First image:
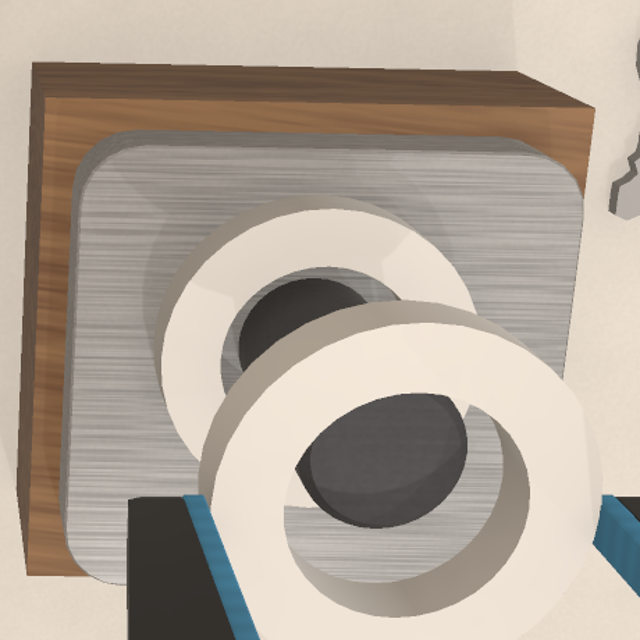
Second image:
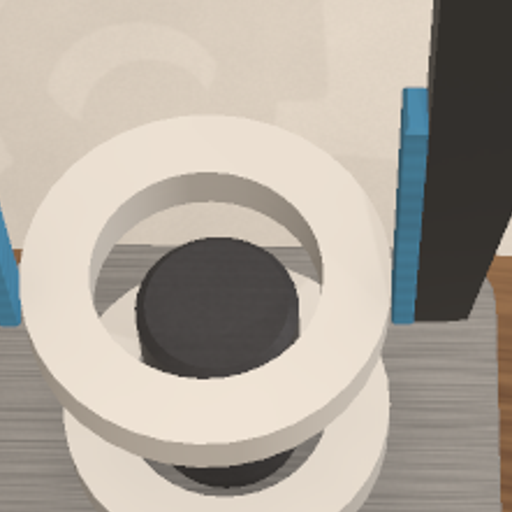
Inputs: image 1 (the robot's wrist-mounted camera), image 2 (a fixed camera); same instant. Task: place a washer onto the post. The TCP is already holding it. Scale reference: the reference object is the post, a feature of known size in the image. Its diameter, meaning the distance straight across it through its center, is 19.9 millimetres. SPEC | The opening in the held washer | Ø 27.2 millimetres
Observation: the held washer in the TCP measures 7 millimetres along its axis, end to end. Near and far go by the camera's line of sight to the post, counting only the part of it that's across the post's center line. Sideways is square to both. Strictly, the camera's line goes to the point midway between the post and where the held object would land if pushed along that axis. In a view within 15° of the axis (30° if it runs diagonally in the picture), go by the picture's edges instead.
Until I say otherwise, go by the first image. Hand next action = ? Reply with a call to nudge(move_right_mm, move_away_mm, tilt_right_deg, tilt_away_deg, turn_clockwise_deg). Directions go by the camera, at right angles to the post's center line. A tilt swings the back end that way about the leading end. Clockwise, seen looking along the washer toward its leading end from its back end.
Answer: nudge(1.3, -0.4, -1, -1, 0)
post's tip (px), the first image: (385, 456)
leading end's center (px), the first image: (385, 476)
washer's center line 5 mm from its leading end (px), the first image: (401, 499)
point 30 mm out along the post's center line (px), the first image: (487, 604)
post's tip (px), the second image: (216, 303)
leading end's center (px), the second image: (207, 300)
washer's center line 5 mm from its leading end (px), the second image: (206, 280)
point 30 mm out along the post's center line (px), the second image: (202, 168)
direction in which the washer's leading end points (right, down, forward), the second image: [-0.03, 0.42, 0.91]
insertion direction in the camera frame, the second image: [0.00, 0.43, 0.90]
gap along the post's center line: 3 mm
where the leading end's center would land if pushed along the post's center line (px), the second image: (209, 311)
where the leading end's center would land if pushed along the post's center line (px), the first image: (377, 465)

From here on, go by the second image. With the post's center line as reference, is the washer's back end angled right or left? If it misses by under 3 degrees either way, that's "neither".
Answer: neither

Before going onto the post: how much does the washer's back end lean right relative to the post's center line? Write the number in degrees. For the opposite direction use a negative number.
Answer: +2
